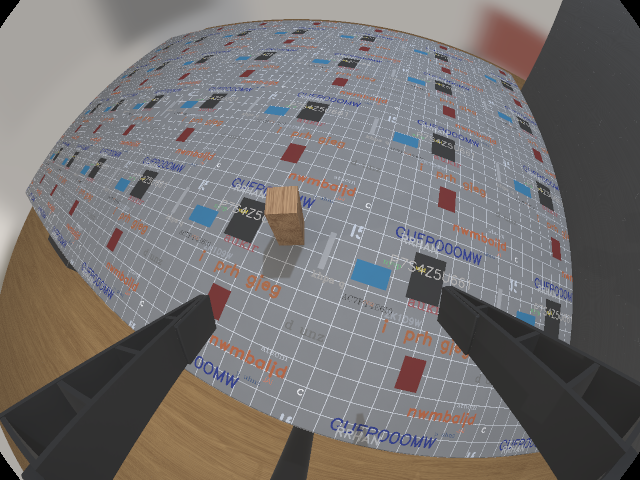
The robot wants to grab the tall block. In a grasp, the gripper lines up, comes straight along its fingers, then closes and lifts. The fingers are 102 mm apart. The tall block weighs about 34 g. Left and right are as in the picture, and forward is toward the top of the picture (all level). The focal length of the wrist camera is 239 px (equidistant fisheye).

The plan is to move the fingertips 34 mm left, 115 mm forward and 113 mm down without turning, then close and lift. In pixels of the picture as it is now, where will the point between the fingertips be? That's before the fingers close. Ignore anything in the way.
(293, 211)

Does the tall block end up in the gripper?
Yes.

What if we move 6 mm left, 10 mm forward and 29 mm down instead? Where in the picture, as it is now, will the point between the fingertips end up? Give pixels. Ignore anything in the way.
(315, 300)

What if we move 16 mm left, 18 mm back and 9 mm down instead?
(291, 353)

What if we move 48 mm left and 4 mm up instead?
(216, 308)

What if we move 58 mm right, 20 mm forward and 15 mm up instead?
(462, 253)

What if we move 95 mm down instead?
(326, 325)

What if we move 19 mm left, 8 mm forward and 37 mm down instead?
(293, 306)

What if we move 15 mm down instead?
(326, 316)

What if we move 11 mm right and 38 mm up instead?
(368, 297)
